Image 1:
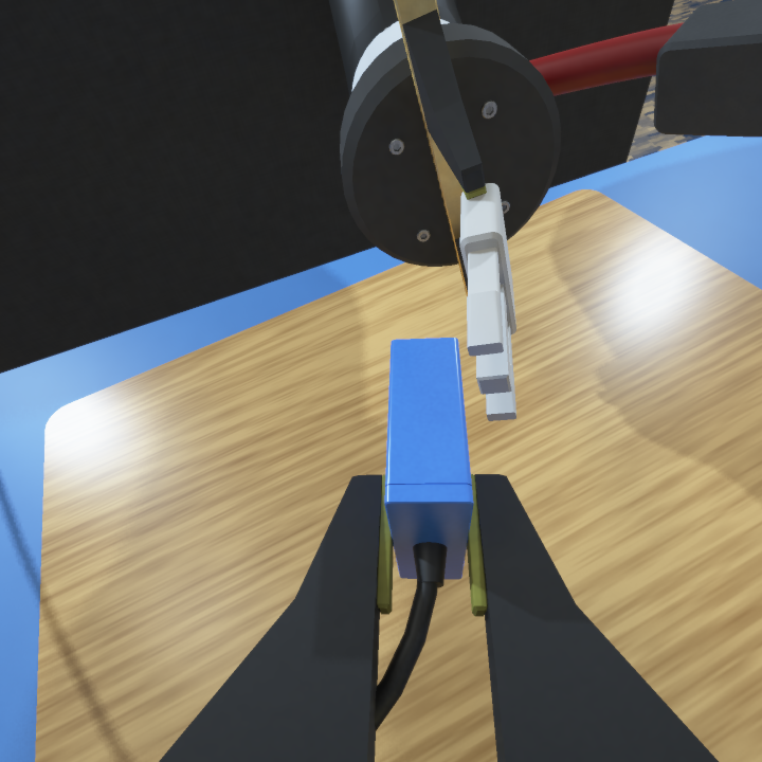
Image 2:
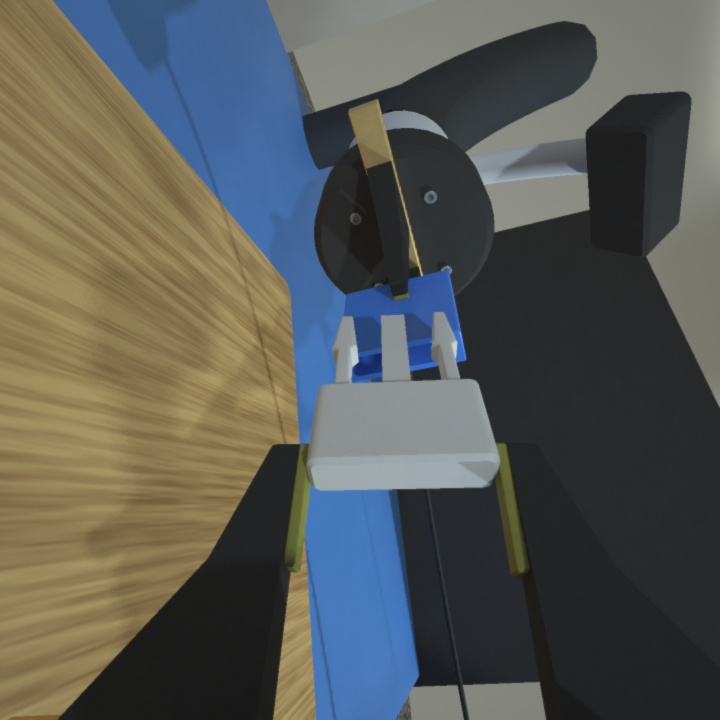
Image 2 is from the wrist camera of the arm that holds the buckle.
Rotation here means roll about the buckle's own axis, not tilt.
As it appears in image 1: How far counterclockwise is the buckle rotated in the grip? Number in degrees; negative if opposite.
0

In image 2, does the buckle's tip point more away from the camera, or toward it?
Away

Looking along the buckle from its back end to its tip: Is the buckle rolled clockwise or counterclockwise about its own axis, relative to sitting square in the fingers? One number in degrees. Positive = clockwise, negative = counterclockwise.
0

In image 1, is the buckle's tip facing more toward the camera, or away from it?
Toward
